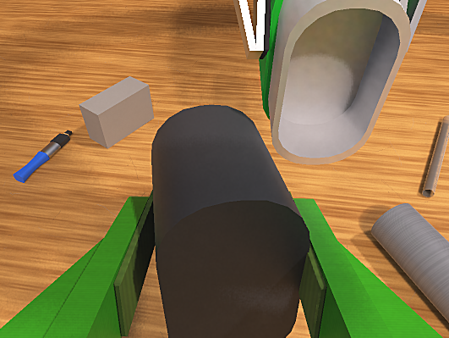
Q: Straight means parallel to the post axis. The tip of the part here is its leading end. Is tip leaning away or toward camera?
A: away

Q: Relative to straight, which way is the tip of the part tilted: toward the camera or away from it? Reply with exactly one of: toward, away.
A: away

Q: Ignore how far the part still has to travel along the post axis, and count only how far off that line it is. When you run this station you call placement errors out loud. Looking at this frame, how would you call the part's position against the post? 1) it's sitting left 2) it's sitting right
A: 1

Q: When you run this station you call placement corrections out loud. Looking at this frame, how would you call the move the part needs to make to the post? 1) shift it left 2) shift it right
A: 2

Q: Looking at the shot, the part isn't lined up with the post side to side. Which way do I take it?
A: Right

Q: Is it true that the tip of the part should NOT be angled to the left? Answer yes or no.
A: yes

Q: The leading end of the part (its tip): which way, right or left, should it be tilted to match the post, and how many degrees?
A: Right, 12°

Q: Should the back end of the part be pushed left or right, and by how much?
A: Left, 12°

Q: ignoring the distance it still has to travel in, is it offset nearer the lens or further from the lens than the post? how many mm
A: further from the lens, 19 mm
